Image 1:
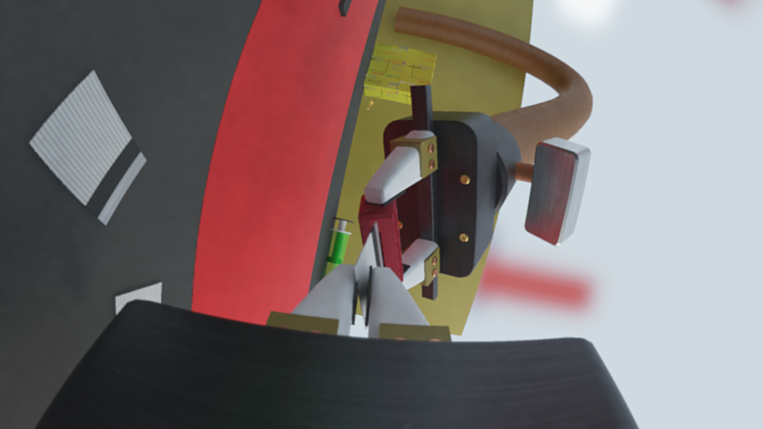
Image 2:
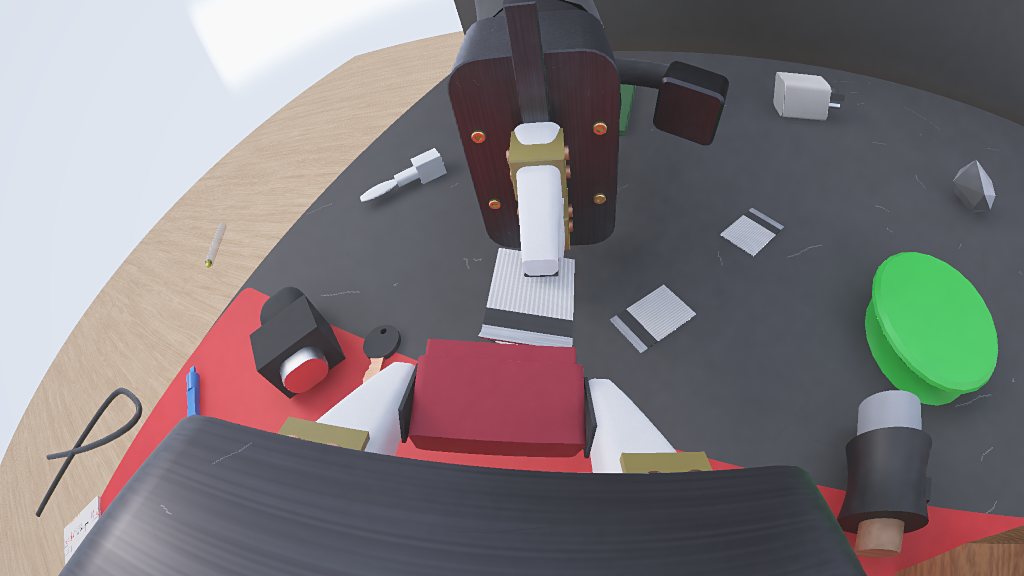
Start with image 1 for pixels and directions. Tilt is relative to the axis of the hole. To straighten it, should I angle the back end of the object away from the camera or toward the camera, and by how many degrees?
Away from the camera, 5 degrees
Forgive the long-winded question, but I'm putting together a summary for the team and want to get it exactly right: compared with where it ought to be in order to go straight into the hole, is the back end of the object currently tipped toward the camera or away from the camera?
Toward
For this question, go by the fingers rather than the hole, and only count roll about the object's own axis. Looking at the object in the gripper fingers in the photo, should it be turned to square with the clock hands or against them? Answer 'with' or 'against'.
with
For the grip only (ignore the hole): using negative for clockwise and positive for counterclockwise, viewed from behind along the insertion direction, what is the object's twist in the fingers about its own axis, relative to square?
13°
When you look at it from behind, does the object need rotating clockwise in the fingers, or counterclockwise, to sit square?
clockwise
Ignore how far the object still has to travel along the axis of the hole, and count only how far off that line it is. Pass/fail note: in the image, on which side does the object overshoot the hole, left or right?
Left
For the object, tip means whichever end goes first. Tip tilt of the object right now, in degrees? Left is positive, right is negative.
-9°
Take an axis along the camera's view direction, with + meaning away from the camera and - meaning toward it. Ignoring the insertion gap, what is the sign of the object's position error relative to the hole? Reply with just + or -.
-
